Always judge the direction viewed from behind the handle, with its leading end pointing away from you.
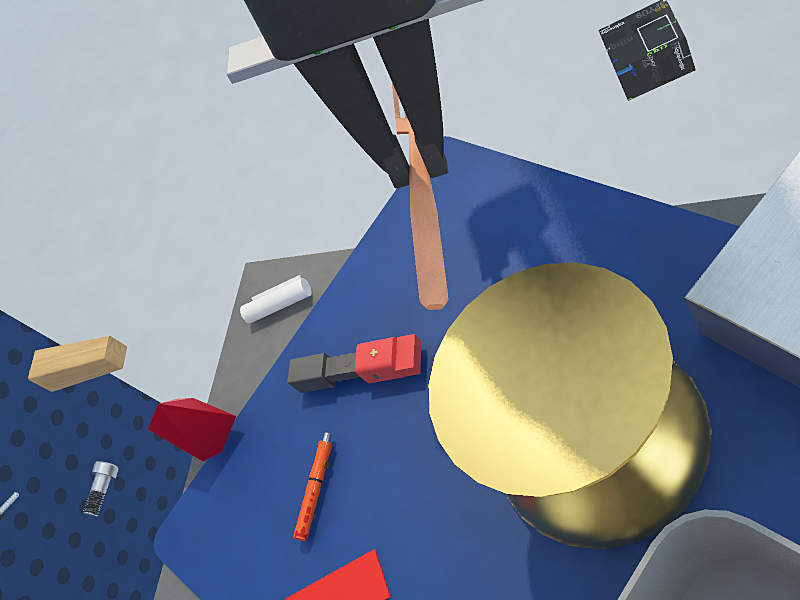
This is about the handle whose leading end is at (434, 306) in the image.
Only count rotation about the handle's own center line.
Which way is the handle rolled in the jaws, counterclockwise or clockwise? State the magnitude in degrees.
counterclockwise, 21.9 deg
